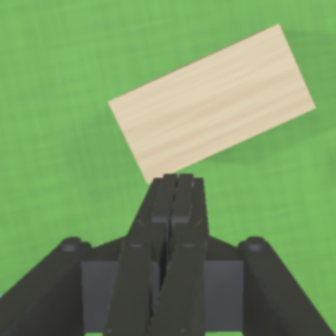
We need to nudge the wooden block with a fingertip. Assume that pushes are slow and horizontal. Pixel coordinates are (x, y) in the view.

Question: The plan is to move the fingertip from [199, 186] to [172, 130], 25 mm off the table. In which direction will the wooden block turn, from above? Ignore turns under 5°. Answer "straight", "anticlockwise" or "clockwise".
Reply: clockwise

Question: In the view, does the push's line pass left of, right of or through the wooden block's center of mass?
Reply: Left of it

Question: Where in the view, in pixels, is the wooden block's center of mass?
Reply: [212, 98]
